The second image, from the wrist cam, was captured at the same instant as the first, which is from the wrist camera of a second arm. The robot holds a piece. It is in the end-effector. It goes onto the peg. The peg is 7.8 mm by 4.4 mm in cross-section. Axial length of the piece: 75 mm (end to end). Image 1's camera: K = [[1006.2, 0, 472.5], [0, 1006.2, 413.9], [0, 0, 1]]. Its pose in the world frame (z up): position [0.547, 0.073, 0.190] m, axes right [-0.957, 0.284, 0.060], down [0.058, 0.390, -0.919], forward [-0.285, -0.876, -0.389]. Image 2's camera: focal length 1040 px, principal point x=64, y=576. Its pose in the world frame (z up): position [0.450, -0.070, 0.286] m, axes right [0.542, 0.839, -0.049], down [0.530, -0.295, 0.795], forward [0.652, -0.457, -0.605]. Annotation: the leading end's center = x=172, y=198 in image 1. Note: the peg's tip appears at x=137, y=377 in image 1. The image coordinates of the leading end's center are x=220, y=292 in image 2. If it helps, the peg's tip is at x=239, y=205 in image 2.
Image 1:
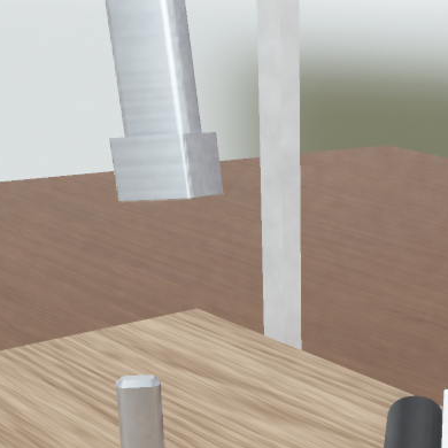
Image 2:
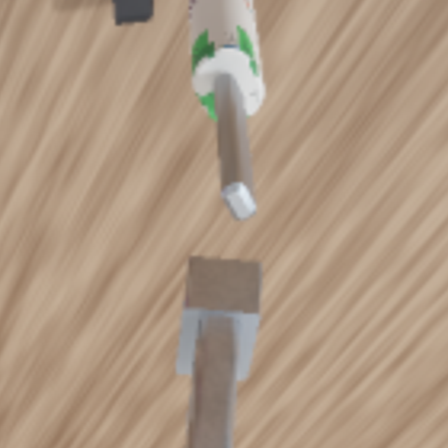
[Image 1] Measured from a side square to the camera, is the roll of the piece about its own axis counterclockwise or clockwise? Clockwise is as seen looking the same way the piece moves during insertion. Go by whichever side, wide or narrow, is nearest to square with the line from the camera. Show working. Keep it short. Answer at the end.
Across its leading end, its midline runs from x=135, y=200 to x=209, y=197
Square to the camera, that would run from x=128, y=201 to x=214, y=195
So it's rolled about 33° clockwise
=> clockwise
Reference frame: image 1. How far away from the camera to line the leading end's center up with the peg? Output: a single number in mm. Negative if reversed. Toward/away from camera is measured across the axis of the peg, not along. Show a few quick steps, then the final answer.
Image 1: leading end at x=172, y=198, peg at x=137, y=377
Image 2: leading end at x=220, y=292, peg at x=239, y=205
Let g be the gap along the axis, d the offset away from image 1's camera, and s the offset to the right in image 1
s ≈ 7.8 mm
In image 1 it looks 30.7 mm out along the axis: 0.93 g + 0.36 d - 0.01 s = 30.7
In image 2 it looks -4.0 mm across the axis (right is positive): -0.93 d - 0.36 s = -4.0
Solving: g = 32.6 mm, d = 1.3 mm
=> -1.3
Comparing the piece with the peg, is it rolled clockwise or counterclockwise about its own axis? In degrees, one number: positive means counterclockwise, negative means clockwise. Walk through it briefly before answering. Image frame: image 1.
Across its leading end, its midline runs from x=135, y=200 to x=209, y=197
Matched to the peg, that would run from x=128, y=201 to x=214, y=195
So it's rolled about 33° clockwise
=> -33
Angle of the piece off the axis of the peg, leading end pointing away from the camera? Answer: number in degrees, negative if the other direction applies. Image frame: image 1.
-9
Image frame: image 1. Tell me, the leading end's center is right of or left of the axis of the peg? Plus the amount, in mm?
right, 7.8 mm
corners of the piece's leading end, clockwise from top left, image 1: x=116, y=202, x=153, y=197, x=225, y=194, x=191, y=199
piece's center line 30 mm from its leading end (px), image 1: x=147, y=14
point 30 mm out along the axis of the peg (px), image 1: x=125, y=214
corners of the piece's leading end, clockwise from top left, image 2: x=188, y=254, x=264, y=260, x=250, y=328, x=180, y=322
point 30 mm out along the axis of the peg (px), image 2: x=248, y=314
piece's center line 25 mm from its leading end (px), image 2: x=210, y=421
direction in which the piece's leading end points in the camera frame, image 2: [0.13, -0.87, 0.48]
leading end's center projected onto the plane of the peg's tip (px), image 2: x=212, y=174
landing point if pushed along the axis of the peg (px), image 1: x=181, y=372
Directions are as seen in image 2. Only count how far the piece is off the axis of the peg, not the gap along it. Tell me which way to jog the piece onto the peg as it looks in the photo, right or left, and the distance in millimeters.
Right, 4.1 millimeters
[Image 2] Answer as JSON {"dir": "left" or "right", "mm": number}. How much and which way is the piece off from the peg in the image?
{"dir": "left", "mm": 4.1}
